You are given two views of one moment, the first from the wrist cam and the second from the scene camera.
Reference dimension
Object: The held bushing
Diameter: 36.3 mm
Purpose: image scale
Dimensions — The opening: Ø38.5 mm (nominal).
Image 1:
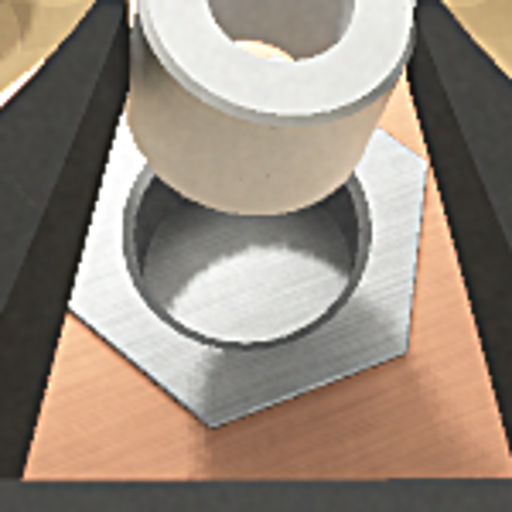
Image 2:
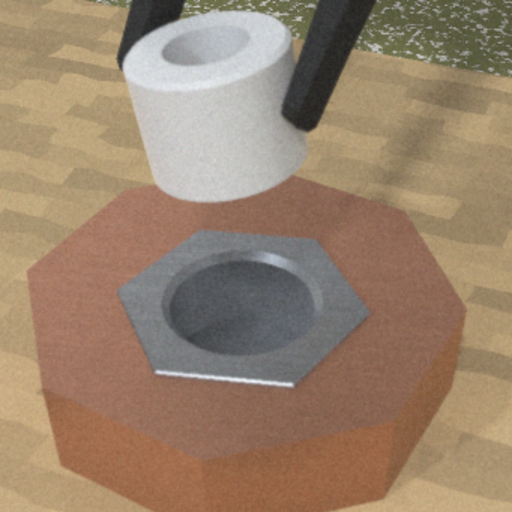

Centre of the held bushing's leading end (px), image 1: [249, 98]
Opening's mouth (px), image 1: [246, 227]
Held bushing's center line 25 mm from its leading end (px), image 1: [278, 5]
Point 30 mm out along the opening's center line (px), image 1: [243, 153]
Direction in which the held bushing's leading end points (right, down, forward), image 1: [-0.16, 0.54, 0.83]
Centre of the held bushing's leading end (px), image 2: [230, 157]
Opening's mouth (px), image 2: [242, 299]
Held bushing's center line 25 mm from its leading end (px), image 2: [207, 54]
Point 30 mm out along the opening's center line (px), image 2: [239, 205]
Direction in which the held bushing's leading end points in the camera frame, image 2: [0.16, 0.73, 0.66]
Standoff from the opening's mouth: 44.1 mm
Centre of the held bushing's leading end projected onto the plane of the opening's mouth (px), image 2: [234, 303]
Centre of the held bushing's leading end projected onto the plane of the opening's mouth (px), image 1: [252, 215]
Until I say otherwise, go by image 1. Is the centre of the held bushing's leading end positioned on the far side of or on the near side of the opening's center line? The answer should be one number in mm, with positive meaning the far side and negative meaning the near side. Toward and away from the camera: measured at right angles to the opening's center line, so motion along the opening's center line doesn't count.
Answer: 2.1
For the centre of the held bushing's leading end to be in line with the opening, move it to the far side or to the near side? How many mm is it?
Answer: Near side, 2.1 mm
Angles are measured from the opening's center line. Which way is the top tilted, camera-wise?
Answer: Away from the camera.
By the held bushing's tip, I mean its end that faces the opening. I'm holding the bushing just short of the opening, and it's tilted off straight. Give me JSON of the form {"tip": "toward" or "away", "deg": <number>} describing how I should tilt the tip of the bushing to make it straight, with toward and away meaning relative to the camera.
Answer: {"tip": "away", "deg": 2}
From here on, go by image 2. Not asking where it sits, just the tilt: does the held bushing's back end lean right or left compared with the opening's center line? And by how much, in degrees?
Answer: Left, 9°
